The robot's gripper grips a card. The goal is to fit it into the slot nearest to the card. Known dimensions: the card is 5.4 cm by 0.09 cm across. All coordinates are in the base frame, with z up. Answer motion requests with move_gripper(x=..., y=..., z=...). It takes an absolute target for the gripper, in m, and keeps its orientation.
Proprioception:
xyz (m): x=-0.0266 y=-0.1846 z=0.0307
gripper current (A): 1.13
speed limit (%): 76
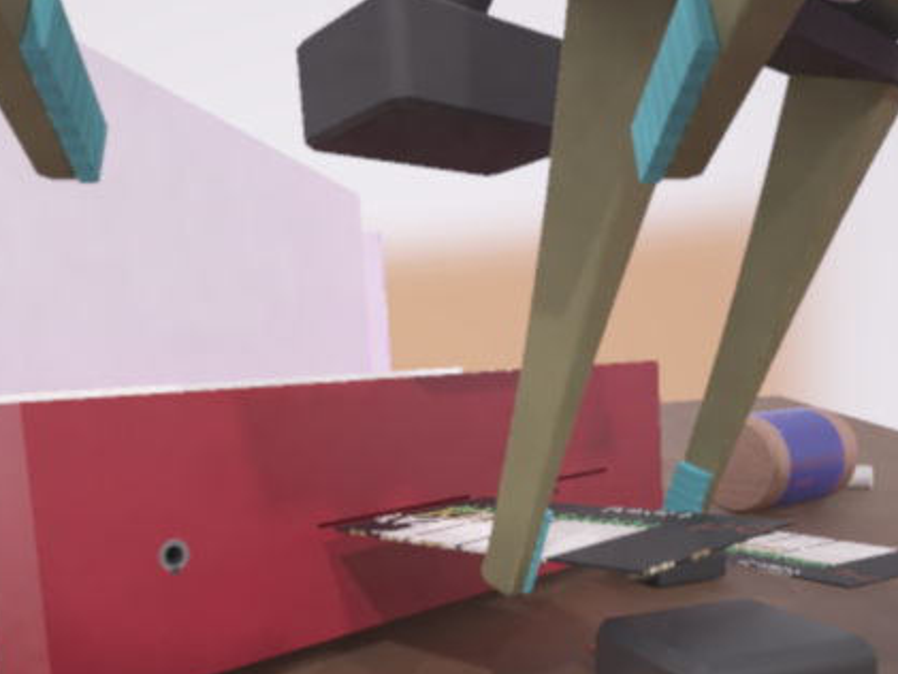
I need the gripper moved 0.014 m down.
move_gripper(x=-0.0266, y=-0.1846, z=0.0167)
